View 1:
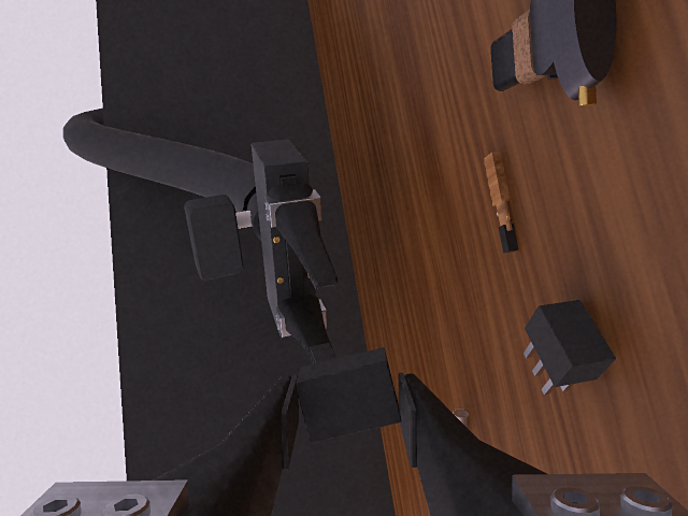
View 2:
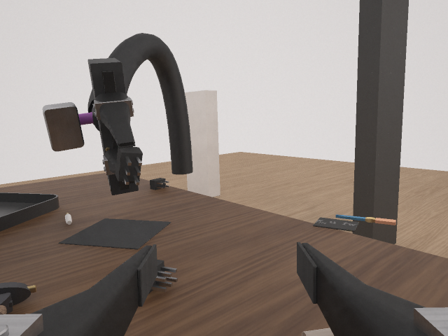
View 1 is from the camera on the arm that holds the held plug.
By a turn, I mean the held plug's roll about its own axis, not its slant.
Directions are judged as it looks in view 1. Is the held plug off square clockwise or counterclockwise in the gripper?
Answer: Counterclockwise
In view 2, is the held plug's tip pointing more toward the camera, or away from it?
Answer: Toward
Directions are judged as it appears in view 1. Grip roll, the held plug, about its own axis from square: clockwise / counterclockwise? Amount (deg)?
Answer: Counterclockwise, 13°
